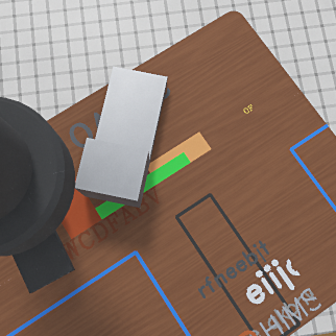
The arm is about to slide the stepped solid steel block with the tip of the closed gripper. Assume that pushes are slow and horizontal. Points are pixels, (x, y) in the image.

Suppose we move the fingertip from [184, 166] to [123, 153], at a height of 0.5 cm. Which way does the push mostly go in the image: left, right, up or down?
left

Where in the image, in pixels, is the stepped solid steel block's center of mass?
[121, 149]

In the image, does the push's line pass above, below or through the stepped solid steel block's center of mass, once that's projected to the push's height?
Through it

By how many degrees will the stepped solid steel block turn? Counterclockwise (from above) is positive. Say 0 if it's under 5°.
0
